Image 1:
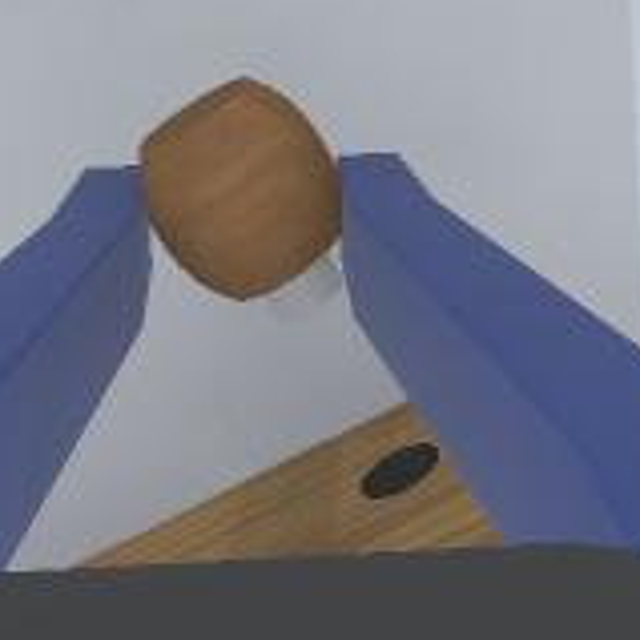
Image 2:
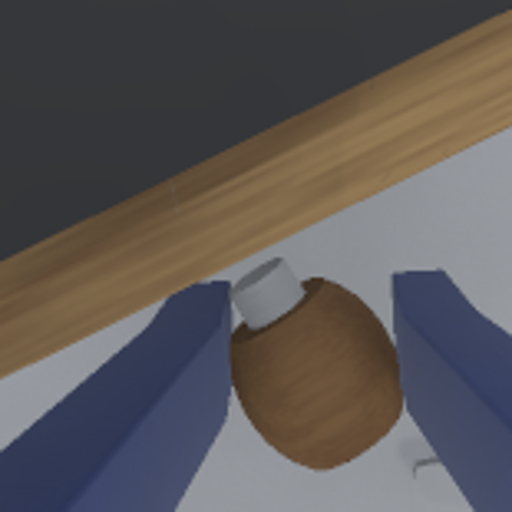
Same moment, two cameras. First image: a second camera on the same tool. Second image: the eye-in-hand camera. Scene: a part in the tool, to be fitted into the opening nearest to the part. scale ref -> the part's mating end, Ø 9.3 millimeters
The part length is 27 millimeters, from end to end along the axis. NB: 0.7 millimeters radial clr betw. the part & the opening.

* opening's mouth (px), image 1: (399,470)
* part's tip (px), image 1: (311,300)
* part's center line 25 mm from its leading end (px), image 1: (202,126)
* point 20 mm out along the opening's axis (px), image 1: (327,325)
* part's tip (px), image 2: (255,275)
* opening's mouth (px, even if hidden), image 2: (178,121)
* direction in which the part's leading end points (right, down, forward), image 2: [-0.53, -0.85, -0.04]
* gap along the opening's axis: 24 mm
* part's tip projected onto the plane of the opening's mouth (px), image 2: (178,123)
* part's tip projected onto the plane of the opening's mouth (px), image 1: (400,477)
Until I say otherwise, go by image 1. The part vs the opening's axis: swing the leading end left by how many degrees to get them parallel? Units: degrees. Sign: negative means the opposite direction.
6
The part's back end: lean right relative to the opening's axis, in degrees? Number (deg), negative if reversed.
-6
